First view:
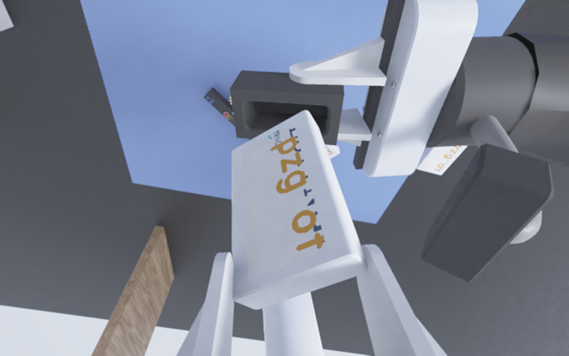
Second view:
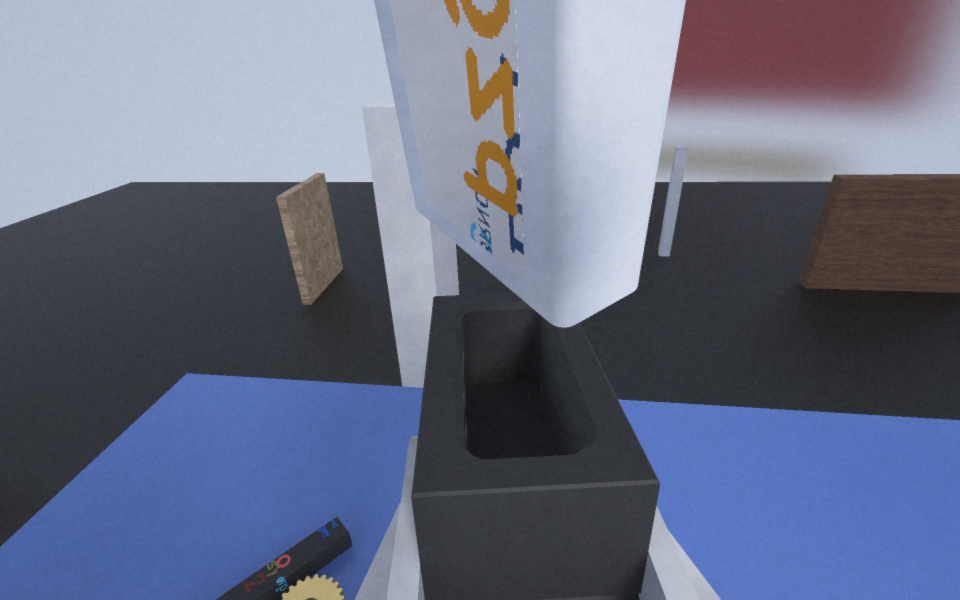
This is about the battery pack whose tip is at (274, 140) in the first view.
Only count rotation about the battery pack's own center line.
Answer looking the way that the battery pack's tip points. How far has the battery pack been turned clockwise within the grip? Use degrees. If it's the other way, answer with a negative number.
-30

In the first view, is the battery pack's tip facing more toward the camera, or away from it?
away
